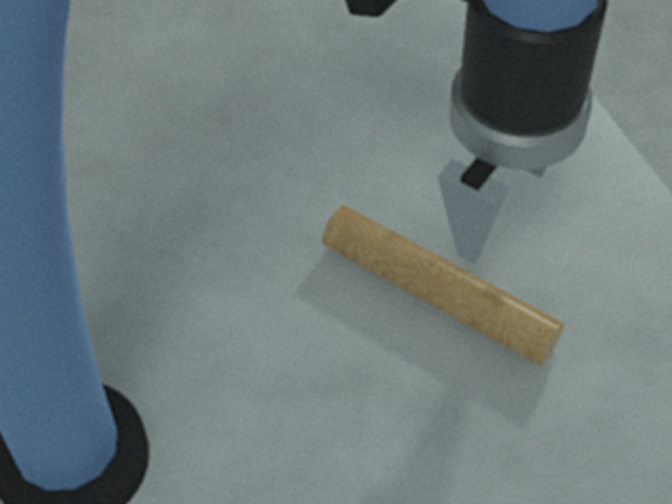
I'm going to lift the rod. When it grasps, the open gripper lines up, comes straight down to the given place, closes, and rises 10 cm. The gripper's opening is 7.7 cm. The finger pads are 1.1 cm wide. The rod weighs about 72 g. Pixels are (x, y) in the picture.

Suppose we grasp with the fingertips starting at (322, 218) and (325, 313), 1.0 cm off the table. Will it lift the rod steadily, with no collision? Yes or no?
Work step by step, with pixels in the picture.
Way in: clear.
The fingers overlap it by 2.0 cm from their tips.
They only catch its edge, so the first finger pushes it aside.
Answer: No
